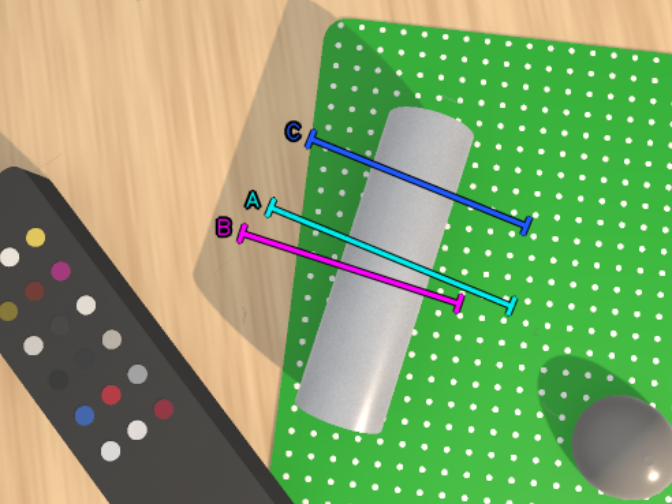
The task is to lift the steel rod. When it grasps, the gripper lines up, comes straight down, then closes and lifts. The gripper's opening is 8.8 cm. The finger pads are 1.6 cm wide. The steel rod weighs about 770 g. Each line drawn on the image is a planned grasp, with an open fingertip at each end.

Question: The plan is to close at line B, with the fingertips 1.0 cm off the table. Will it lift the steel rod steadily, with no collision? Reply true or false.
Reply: true
